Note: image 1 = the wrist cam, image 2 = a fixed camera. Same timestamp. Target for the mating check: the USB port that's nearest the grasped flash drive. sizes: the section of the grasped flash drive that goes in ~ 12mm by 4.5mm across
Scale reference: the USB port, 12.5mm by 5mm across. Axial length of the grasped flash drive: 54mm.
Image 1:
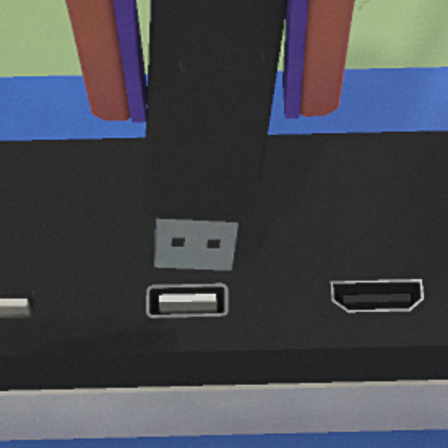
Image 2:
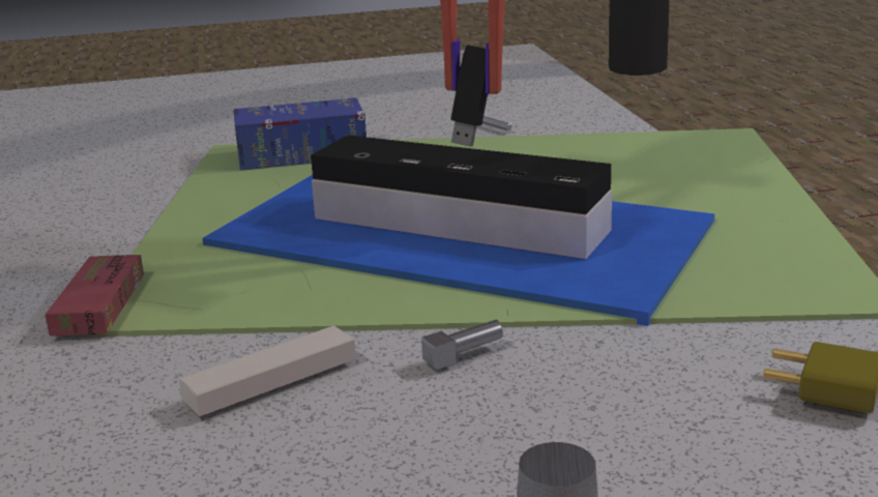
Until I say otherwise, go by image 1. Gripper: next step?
Tilt the grasped flash drive's upper end 8 degrees to the left and 16 degrees nearer to the camera, pivoting on its leading end. Move the grasped flash drive 1.6 mm to the left. Then push it straight in.

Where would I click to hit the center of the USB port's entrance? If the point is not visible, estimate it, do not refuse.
[187, 300]

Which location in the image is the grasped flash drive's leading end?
[193, 259]

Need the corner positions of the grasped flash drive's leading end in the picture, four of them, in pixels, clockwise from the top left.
[154, 247], [231, 251], [232, 271], [153, 268]

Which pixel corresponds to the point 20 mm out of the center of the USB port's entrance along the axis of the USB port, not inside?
[180, 239]

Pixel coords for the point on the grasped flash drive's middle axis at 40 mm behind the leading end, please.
[214, 28]

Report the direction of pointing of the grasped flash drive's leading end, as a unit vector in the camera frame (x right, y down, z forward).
[-0.10, 0.66, 0.75]

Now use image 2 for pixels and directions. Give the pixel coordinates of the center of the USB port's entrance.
[459, 166]

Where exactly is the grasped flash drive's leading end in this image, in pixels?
[461, 144]

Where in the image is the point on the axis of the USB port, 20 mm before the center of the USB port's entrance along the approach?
[458, 132]

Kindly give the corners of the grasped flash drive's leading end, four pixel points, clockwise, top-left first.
[450, 142], [453, 142], [473, 146], [470, 146]

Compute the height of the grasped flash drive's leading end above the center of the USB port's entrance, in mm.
13.2 mm

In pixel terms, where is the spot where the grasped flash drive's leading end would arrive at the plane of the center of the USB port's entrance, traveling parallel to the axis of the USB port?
[462, 167]

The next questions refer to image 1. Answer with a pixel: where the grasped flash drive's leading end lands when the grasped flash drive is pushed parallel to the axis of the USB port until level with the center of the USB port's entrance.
[196, 298]

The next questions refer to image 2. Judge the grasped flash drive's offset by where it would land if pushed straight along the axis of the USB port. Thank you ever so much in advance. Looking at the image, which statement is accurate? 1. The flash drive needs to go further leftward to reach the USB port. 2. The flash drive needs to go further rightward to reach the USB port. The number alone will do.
1

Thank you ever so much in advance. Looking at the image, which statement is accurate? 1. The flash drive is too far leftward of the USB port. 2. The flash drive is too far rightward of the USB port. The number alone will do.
2
